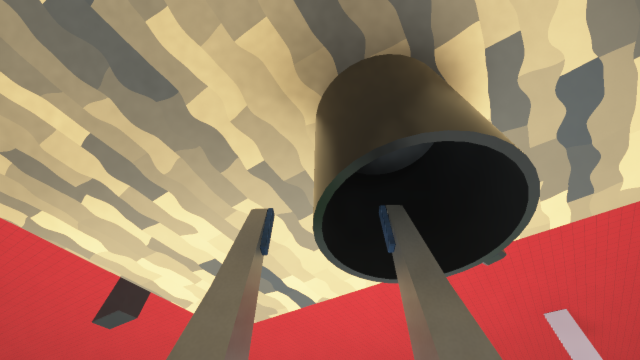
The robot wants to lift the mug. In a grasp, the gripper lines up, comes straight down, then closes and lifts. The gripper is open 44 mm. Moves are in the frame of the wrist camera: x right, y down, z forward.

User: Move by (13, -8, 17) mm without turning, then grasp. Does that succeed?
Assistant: Yes
